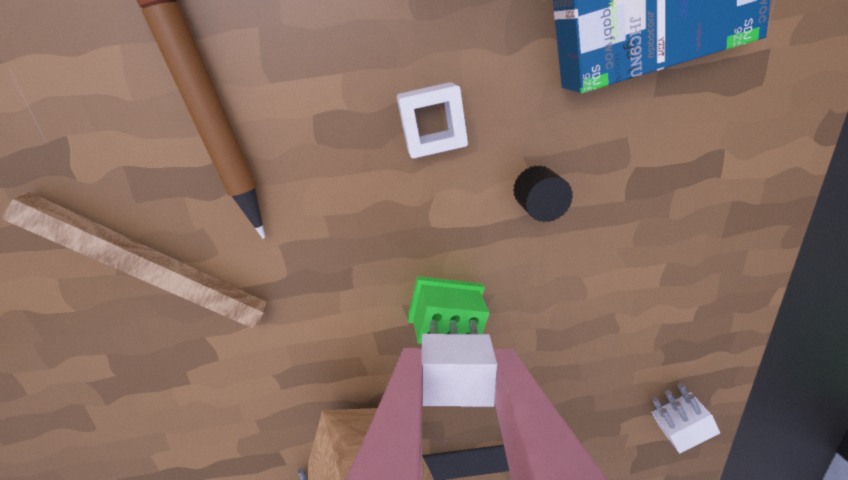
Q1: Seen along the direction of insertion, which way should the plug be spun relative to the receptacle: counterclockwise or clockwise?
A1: It should be spun clockwise.

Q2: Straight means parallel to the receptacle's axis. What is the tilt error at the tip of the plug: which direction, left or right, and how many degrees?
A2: Right, 6°

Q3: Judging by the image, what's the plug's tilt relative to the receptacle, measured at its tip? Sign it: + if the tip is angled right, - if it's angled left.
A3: 6°

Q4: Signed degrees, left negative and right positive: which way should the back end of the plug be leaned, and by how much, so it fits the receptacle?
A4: +6°

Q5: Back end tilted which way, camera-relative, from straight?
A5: Toward the camera.

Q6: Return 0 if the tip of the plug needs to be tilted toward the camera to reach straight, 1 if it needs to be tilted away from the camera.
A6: 0

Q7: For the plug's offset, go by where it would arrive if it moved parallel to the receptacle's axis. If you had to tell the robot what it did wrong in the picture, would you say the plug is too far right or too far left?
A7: I'd say it's too far left.

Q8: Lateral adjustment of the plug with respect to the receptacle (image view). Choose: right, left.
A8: Right
